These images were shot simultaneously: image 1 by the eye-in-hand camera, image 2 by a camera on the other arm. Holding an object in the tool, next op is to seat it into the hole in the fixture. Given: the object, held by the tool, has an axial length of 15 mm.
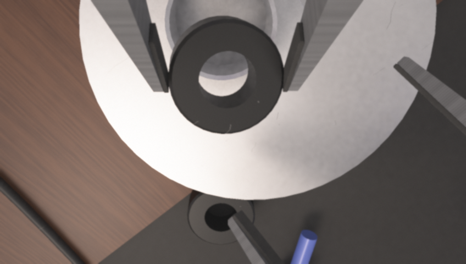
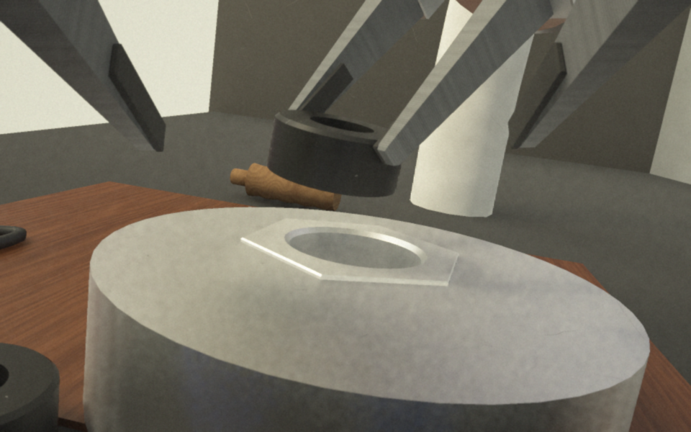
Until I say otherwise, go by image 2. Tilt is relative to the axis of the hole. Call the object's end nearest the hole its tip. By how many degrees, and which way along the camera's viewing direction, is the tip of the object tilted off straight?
5° away from the camera
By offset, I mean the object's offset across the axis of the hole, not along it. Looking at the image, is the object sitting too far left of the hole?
Yes
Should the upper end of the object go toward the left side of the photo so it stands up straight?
Yes
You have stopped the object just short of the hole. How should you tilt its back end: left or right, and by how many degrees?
Left, 4°
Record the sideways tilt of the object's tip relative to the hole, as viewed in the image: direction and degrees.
Left, 4°
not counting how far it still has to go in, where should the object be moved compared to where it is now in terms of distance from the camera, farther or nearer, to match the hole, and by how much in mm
farther, 9.6 mm
